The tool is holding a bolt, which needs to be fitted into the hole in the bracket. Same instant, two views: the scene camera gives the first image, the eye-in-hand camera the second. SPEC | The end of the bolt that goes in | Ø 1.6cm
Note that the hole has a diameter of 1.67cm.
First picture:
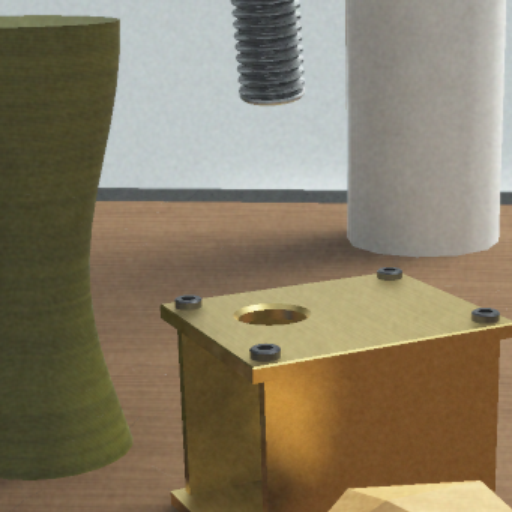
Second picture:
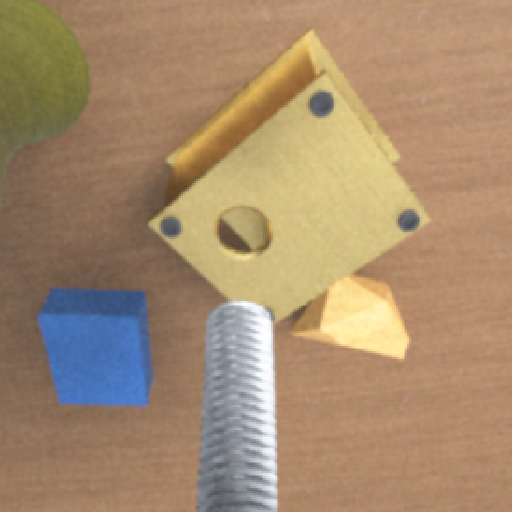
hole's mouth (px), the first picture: [272, 314]
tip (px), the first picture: [272, 95]
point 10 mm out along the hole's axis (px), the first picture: [271, 274]
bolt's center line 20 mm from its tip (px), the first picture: [266, 9]
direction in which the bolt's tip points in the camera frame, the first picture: [0.04, 0.86, 0.50]
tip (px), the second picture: [239, 321]
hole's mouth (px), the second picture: [242, 233]
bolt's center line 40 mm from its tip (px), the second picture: [237, 474]
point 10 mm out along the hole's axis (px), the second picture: [242, 249]
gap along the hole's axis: 51.8 mm
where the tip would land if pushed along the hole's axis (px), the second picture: [242, 219]
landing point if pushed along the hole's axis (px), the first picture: [277, 308]

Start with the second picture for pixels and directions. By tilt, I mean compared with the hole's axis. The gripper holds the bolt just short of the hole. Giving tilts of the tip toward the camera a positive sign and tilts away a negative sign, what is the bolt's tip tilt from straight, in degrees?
+11.7°

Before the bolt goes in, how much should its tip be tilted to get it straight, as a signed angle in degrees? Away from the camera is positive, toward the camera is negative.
+11.7°

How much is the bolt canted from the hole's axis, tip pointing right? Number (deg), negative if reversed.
-0.8

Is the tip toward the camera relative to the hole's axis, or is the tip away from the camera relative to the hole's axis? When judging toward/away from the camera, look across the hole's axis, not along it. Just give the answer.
toward

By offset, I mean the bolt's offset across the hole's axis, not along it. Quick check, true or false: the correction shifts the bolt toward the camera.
False
